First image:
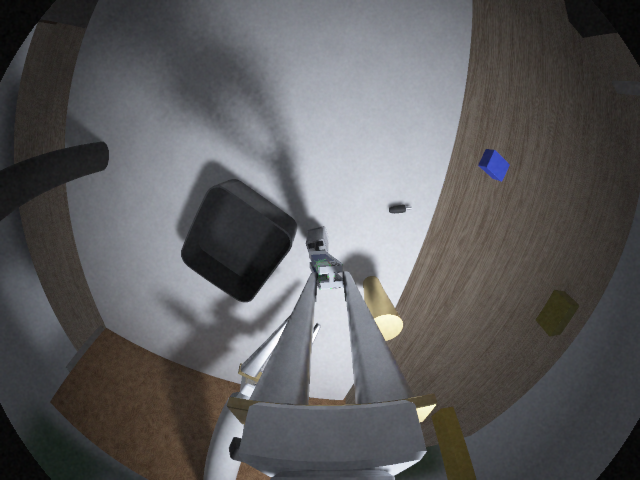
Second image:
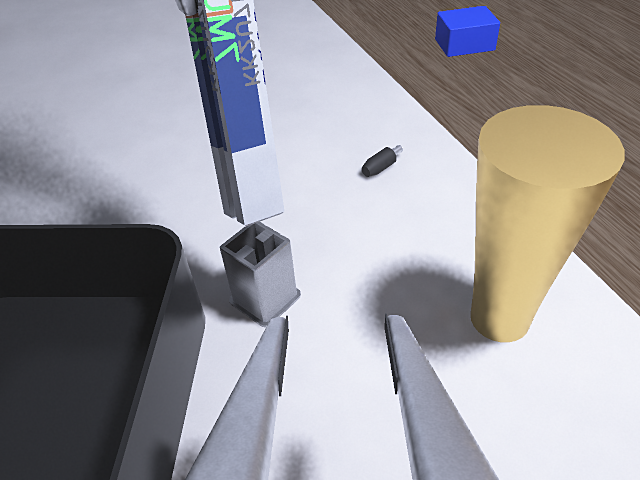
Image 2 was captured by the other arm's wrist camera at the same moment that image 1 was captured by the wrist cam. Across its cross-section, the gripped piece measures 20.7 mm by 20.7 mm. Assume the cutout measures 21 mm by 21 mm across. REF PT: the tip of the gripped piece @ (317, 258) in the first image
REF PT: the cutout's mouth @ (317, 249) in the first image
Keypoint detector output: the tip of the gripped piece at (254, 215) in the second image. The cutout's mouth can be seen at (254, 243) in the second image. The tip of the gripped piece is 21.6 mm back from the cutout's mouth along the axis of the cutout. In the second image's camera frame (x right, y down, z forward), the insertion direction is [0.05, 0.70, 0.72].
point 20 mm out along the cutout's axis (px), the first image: (316, 255)
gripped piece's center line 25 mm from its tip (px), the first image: (319, 262)
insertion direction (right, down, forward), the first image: [0.01, -0.40, 0.91]
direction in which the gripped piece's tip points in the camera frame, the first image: [-0.14, -0.07, 0.99]
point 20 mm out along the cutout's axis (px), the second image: (249, 214)
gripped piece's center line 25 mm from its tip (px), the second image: (245, 163)
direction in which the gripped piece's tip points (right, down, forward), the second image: [0.11, 0.90, 0.41]
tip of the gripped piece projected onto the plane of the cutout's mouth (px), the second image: (260, 247)
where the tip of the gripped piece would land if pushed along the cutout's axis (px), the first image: (317, 251)

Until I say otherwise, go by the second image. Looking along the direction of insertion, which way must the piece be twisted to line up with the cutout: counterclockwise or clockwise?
counterclockwise

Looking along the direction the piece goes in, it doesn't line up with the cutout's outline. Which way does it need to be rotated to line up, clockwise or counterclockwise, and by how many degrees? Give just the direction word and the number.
counterclockwise 13

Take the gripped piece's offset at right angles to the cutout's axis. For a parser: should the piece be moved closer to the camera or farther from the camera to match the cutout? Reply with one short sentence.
It should be moved farther from the camera.

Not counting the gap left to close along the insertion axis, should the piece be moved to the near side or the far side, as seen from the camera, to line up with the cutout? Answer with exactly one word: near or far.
far

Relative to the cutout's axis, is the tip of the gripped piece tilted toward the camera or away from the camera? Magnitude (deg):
21° toward

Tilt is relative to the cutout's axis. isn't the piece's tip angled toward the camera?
yes

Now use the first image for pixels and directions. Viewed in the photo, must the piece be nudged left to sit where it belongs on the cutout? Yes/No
Yes

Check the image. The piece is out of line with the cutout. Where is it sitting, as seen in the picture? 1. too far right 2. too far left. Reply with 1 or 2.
1
